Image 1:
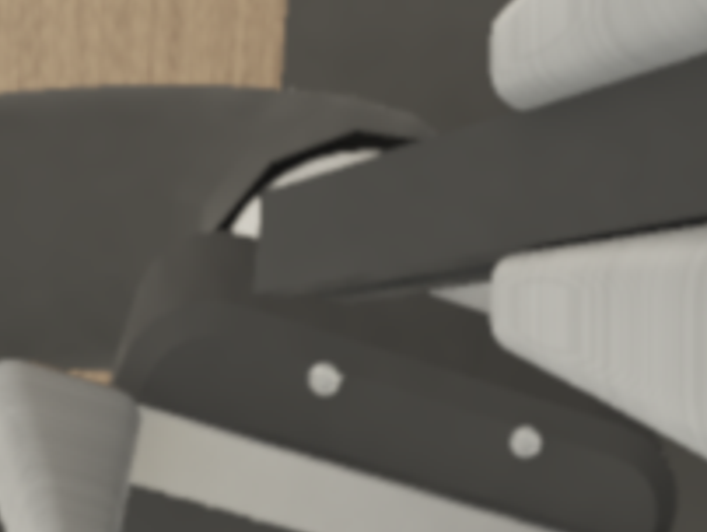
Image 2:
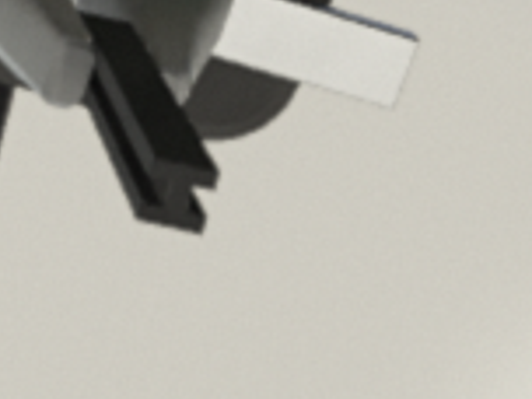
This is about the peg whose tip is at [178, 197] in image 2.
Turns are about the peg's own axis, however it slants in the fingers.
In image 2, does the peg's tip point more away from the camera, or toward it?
Toward
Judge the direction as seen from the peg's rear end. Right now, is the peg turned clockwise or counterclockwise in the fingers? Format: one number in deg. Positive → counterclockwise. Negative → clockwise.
-4
